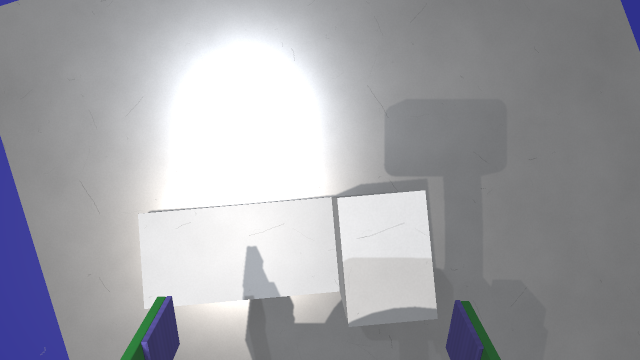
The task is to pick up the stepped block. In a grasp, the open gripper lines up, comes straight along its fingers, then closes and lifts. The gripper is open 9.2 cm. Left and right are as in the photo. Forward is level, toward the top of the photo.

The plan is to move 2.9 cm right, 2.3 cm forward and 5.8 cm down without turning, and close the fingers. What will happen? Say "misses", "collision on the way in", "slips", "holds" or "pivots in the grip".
holds

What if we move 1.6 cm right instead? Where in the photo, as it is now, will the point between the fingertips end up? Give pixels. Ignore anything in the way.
(359, 321)
